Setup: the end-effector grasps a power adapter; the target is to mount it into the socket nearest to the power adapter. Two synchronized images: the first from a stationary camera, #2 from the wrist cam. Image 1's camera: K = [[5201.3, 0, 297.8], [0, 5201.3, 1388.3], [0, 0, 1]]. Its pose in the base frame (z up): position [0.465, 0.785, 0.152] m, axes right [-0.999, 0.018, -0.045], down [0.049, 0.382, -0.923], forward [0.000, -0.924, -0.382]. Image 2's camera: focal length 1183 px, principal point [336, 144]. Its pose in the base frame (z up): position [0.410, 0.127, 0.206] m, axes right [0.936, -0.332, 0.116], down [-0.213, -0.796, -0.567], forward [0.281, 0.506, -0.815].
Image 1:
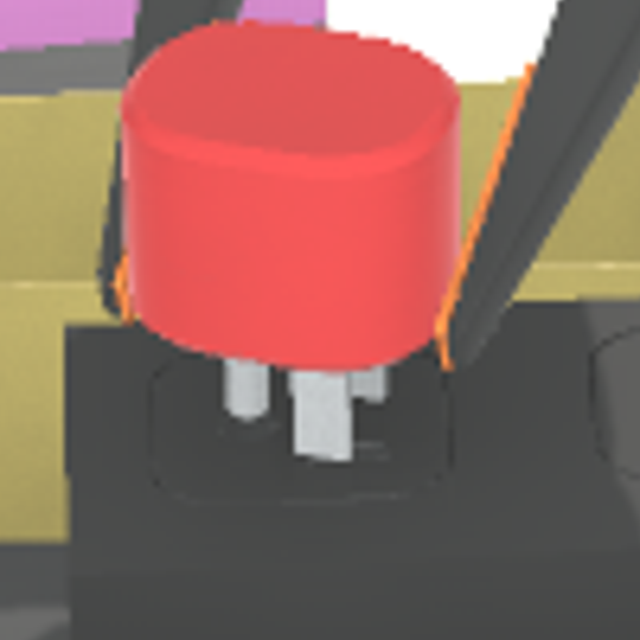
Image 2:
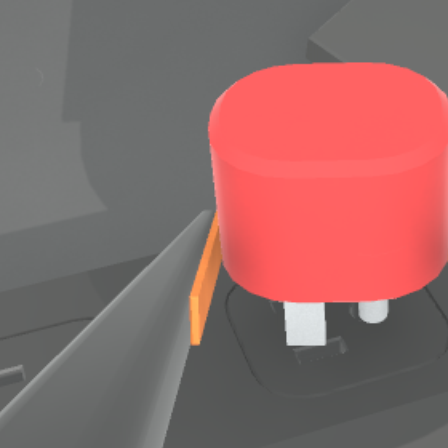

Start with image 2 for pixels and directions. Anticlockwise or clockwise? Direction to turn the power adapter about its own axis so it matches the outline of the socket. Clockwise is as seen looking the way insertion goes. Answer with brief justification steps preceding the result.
Across its tip, its midline runs from [289, 317] to [387, 315]
Matched to the socket, that would run from [291, 329] to [383, 303]
So it's rolled about 21° clockwise
Final answer: Anticlockwise
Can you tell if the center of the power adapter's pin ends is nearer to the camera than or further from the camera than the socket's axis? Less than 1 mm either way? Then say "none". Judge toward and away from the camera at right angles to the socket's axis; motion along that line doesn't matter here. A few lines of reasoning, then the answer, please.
Image 2: tip at [338, 316], socket at [336, 316]
Image 1: tip at [297, 418], socket at [299, 421]
Let g be the gap along the axis, d the offset away from image 2's camera, and s the offset to the right in image 2
s ≈ 0.3 mm
In image 2 it looks 0.1 mm out along the axis: 0.73 g + 0.68 d = 0.1
In image 1 it looks 0.4 mm out along the axis: 0.83 g - 0.53 d + 0.18 s = 0.4
Solving: g = 0.3 mm, d = -0.2 mm
Final answer: none
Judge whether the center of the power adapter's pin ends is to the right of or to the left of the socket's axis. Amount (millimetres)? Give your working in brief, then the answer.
Tip at [338, 316], socket at [336, 316]
Gap along the axis ≈ 0.3 mm
Pushed straight in, it lands at [338, 317]
Its miss has a component of 1.5 px to the right
Scale that way ≈ 5.98 px/mm
Offset = 1.5 / 5.98 = 0.3 mm
Final answer: Right, 0.3 mm
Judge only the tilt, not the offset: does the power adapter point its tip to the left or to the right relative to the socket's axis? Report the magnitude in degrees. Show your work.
Tip at [338, 316]
30 mm back along its center line: [332, 172]
If it were straight, that would be at [334, 170]
The difference has a component of 2.1 px to the left
At about 6.56 px/mm, that's 2.1 / 6.56 = 0.3 mm
Its rear end leans asin(0.3 / 30) = 1° that way, so its tip points to the right
Final answer: Right, 1 degree
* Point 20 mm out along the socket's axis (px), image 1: [293, 267]
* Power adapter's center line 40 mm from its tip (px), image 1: [290, 100]
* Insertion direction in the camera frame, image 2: [0.02, 0.82, 0.57]
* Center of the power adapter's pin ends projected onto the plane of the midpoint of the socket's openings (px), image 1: [298, 420]
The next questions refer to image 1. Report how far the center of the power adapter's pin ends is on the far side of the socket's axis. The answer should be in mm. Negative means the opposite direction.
0.2
